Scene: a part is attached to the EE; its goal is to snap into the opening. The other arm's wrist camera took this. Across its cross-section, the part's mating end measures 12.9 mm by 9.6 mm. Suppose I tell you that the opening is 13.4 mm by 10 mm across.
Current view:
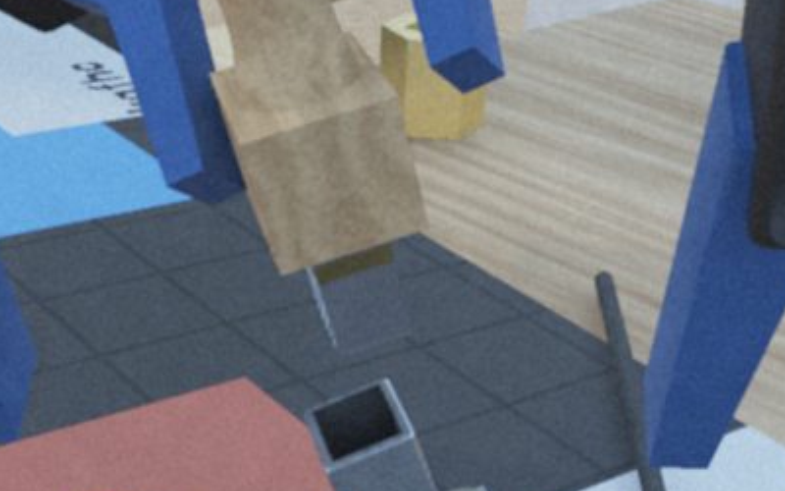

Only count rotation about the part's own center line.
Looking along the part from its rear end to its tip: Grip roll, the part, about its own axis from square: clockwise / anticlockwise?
anticlockwise
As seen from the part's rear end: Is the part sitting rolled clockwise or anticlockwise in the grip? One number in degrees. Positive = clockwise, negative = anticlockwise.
-22.3
